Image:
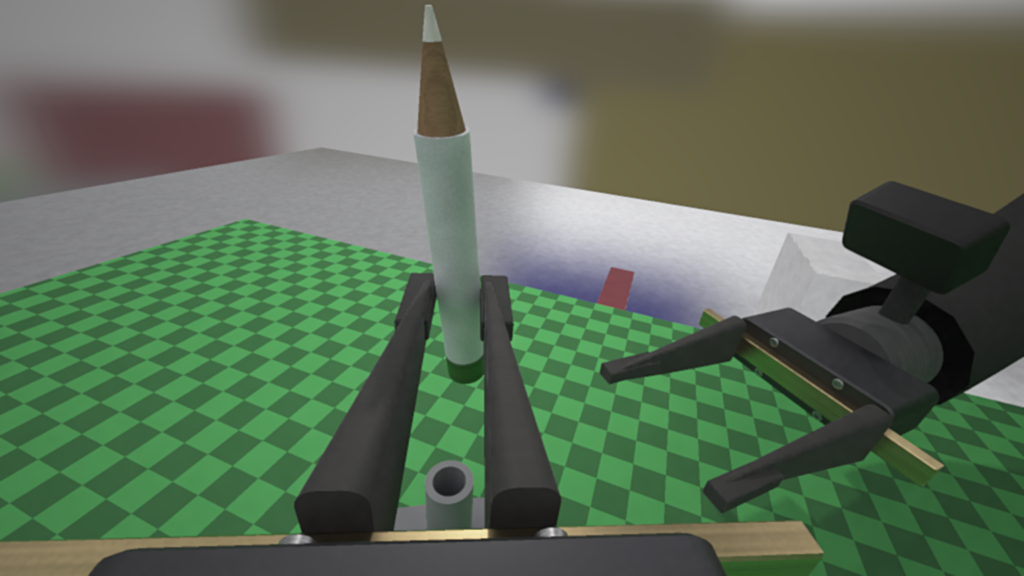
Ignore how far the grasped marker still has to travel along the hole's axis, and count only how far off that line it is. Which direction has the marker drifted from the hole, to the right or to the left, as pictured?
It has drifted to the right.
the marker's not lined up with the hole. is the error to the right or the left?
to the right
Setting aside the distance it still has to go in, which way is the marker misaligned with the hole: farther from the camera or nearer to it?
Farther
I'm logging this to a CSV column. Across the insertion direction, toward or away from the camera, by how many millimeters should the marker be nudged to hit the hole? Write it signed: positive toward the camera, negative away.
3.5
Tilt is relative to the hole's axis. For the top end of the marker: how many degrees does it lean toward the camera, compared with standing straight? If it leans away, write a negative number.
+7°
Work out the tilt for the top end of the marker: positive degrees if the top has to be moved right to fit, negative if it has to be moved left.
+5°
